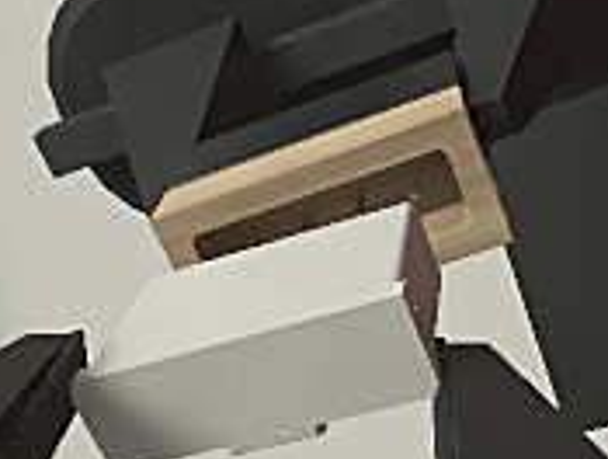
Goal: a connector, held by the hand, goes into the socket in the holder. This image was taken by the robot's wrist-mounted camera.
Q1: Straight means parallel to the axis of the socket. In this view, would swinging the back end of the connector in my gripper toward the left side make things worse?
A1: Yes
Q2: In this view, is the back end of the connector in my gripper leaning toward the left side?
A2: Yes
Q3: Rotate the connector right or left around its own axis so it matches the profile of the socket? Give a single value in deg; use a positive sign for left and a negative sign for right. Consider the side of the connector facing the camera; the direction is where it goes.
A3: 1
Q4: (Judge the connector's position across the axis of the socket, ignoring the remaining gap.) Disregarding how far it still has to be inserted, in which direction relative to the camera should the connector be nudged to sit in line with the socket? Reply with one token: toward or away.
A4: toward
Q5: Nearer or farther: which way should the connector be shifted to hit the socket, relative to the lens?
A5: Nearer
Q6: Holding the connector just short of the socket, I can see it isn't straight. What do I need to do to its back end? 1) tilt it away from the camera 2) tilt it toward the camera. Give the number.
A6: 2
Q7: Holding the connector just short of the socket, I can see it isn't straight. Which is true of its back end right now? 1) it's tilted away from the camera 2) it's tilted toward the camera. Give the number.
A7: 1
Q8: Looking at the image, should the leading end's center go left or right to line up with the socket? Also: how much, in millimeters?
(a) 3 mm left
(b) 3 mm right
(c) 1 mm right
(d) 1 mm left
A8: b
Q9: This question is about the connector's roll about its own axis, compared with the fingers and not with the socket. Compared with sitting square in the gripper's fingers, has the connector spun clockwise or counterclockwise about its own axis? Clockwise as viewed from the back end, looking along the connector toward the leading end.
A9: Counterclockwise
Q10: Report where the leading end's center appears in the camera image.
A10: (292, 279)
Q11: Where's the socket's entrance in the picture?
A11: (331, 231)
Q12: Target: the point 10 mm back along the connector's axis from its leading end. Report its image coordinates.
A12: (268, 338)
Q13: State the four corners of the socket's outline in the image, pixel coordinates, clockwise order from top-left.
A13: (189, 237), (444, 146), (474, 225), (226, 310)
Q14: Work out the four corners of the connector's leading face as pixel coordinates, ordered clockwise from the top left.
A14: (146, 278), (413, 199), (444, 280), (184, 350)
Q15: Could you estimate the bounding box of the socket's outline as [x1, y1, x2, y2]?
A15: [189, 146, 474, 310]
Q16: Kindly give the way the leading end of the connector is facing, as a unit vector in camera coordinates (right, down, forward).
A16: [0.11, -0.39, 0.91]
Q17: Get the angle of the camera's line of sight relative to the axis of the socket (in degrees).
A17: 25
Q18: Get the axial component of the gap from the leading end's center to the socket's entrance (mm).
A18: 8
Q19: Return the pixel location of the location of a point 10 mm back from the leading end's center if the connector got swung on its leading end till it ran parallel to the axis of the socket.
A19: (279, 336)
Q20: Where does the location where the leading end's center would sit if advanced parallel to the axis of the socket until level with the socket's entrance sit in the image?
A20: (301, 241)
